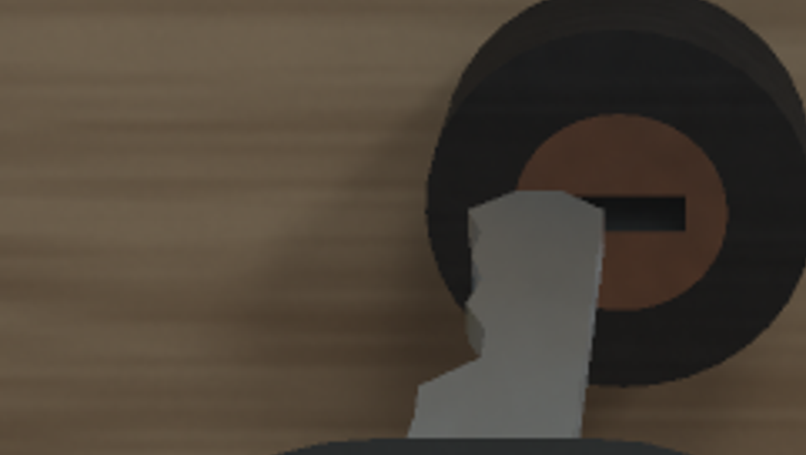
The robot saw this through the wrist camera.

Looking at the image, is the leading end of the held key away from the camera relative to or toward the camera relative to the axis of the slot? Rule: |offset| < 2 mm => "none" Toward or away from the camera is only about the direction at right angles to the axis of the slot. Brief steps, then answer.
Tip at [539, 207], slot at [620, 213]
Gap along the axis ≈ 10.1 mm
Pushed straight in, it lands at [552, 144]
Its miss has a component of 57.8 px toward the camera
Scale that way ≈ 13.76 px/mm
Offset = 57.8 / 13.76 = 4.2 mm
Answer: Toward
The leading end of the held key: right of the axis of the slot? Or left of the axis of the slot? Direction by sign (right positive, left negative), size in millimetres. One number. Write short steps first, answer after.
Tip at [539, 207], slot at [620, 213]
Gap along the axis ≈ 10.1 mm
Pushed straight in, it lands at [552, 144]
Its miss has a component of 78.2 px left
Scale that way ≈ 14.97 px/mm
Offset = 78.2 / 14.97 = 5.2 mm
Answer: -5.2
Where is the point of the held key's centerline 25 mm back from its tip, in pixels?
[499, 408]
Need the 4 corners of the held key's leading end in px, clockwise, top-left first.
[518, 189], [559, 189], [560, 224], [520, 224]
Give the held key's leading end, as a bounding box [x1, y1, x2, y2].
[518, 189, 560, 224]
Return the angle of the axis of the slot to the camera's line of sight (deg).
24 deg
